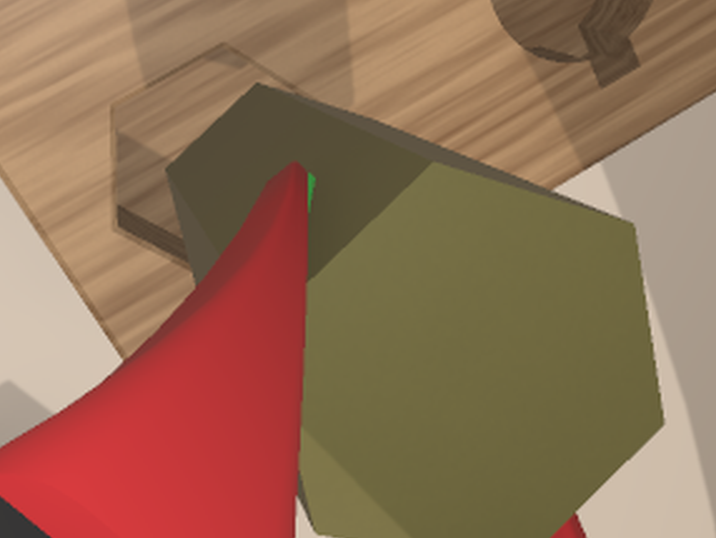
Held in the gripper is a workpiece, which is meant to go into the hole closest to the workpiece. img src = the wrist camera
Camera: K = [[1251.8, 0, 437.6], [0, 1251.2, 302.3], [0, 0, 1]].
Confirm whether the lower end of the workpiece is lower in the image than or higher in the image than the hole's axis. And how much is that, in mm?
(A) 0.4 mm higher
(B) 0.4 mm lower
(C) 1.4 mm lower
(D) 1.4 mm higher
C

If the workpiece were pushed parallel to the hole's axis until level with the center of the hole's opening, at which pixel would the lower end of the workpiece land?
[256, 173]

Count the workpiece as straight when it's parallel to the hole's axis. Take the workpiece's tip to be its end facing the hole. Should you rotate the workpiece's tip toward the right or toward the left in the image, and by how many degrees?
Toward the left, 2°

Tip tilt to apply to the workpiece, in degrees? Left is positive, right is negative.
+2°

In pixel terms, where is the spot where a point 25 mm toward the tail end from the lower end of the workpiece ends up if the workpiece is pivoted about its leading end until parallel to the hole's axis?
[322, 241]

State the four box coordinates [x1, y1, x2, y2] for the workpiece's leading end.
[168, 86, 394, 313]

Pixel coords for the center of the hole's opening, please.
[222, 167]

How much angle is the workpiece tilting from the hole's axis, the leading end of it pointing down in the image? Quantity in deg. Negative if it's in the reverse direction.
4

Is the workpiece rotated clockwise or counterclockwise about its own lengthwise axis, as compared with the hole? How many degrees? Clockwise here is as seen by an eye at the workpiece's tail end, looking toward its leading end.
14° counterclockwise

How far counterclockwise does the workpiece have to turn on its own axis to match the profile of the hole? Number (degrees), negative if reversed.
-14

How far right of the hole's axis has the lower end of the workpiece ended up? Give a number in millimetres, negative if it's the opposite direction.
6.1

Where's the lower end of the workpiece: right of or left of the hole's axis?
right

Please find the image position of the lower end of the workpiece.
[285, 203]

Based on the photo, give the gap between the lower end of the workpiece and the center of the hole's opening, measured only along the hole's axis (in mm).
24.1

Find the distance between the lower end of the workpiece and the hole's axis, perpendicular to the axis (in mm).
6.3
